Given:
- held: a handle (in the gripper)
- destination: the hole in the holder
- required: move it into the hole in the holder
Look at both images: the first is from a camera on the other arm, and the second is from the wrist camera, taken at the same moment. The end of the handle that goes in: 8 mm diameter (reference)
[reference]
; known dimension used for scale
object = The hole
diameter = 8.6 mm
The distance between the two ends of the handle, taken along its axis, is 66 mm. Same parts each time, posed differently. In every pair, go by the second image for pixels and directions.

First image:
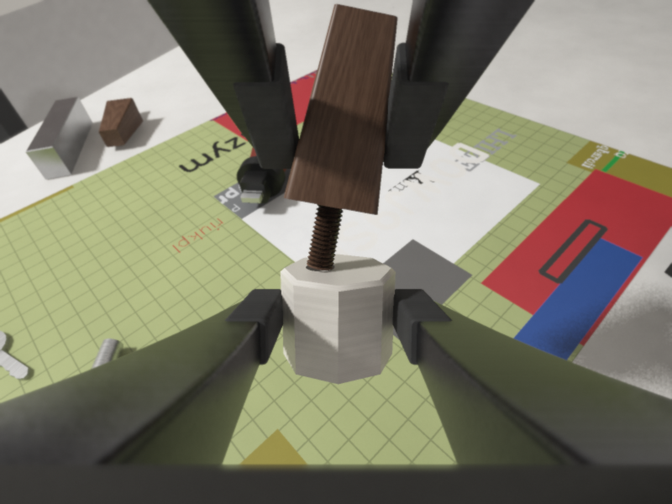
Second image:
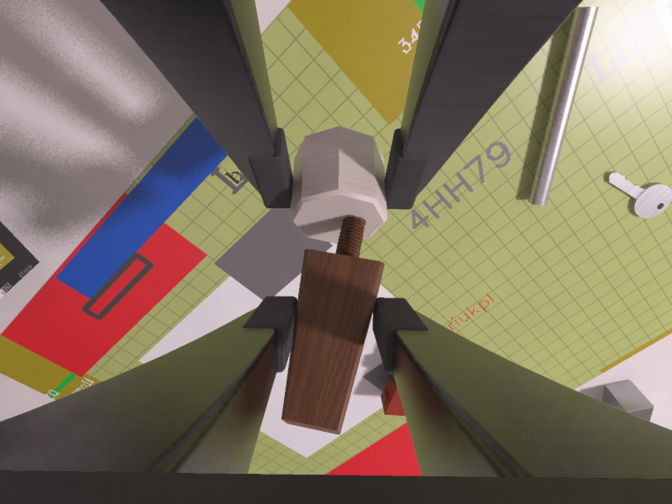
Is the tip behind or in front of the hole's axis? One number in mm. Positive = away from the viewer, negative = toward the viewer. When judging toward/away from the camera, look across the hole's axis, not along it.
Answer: -2
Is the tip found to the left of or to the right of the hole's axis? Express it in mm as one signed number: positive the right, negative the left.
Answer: 0
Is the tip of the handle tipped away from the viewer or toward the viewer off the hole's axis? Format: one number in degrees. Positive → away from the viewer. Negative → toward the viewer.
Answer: -1
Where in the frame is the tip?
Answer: (354, 221)
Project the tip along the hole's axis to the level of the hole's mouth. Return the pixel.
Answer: (354, 219)
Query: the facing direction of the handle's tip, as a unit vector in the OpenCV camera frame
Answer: [0.19, -0.87, 0.45]
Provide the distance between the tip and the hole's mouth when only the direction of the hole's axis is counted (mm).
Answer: 1 mm

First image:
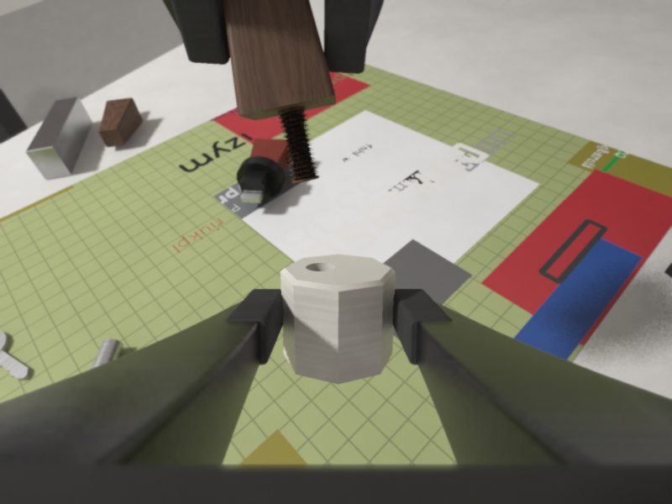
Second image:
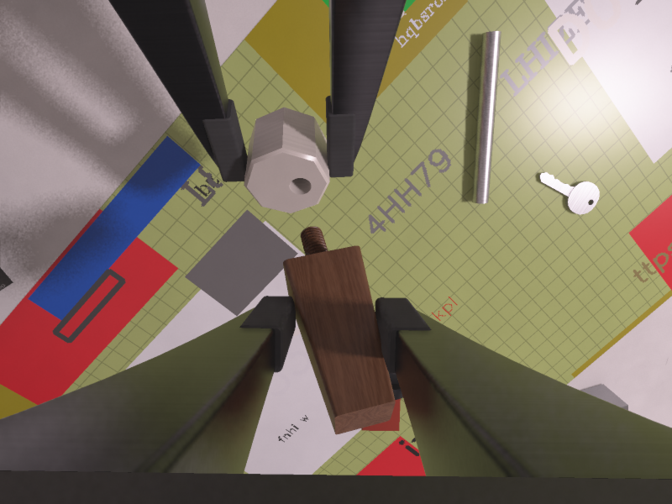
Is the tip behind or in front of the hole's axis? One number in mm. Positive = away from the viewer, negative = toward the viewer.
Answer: -1
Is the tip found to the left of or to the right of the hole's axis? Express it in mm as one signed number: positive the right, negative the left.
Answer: 4
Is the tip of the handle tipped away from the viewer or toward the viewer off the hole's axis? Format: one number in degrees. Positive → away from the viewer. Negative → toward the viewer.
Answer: 1
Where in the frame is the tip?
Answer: (311, 233)
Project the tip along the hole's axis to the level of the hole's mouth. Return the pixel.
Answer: (309, 185)
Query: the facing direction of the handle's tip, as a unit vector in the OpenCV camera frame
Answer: [-0.24, -0.75, 0.61]
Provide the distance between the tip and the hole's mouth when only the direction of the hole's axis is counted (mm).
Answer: 25 mm
